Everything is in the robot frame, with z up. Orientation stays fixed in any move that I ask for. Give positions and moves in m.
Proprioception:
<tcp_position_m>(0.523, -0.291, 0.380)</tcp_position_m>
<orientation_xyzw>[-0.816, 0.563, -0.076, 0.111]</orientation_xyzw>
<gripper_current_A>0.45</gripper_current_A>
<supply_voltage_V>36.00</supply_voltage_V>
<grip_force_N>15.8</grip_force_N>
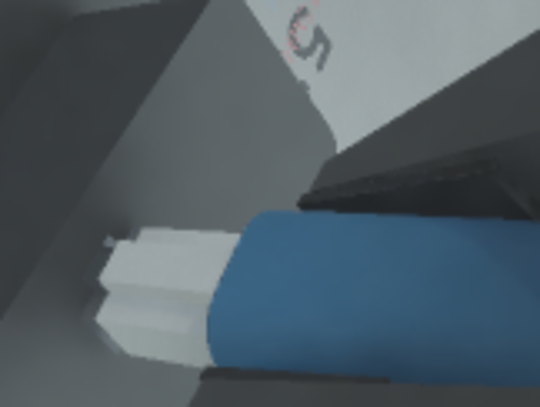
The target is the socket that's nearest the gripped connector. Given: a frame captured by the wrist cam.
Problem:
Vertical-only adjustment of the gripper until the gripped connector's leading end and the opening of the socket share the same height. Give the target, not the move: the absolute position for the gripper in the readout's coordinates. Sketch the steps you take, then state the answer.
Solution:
Now at (0.523, -0.291, 0.380)
Move by (0.000, 0.000, -0.001)
x: 0.523 + 0.000 = 0.523
y: -0.291 + 0.000 = -0.291
z: 0.380 - 0.001 = 0.379
Answer: (0.523, -0.291, 0.379)
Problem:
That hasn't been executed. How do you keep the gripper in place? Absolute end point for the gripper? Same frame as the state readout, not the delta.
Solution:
(0.523, -0.291, 0.380)
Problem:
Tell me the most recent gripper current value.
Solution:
0.45 A
